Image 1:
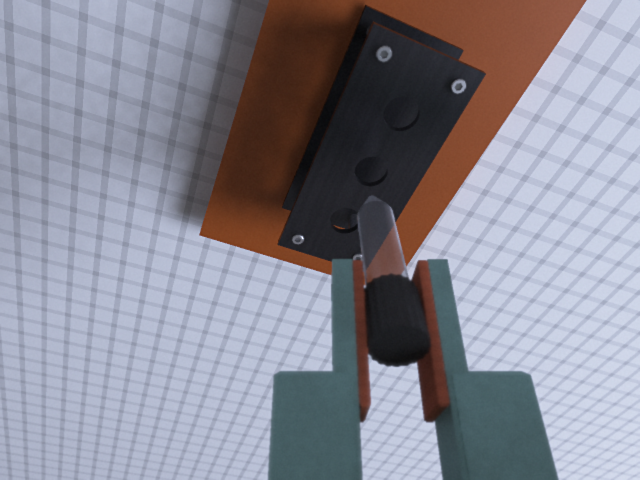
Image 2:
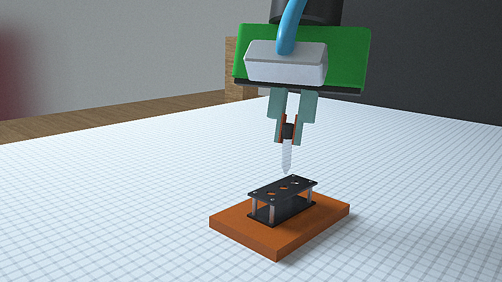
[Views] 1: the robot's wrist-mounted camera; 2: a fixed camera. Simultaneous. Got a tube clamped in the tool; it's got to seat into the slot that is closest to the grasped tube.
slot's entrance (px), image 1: [371, 171]
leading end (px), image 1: [371, 199]
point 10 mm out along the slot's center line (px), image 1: [374, 188]
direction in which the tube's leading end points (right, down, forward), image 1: [0.00, -0.60, 0.80]
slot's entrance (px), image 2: [283, 187]
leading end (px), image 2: [285, 174]
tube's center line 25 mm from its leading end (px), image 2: [286, 151]
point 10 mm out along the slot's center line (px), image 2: [284, 178]
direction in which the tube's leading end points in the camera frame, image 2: [-0.03, 0.96, 0.29]
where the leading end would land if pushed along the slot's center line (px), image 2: [284, 187]
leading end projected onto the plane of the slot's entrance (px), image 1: [367, 174]

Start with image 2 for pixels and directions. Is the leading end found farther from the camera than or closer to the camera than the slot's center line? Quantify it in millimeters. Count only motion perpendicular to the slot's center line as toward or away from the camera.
0.5 mm farther

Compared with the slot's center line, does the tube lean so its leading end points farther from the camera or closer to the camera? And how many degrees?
0°

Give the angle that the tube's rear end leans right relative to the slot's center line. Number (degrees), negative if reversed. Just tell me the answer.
0
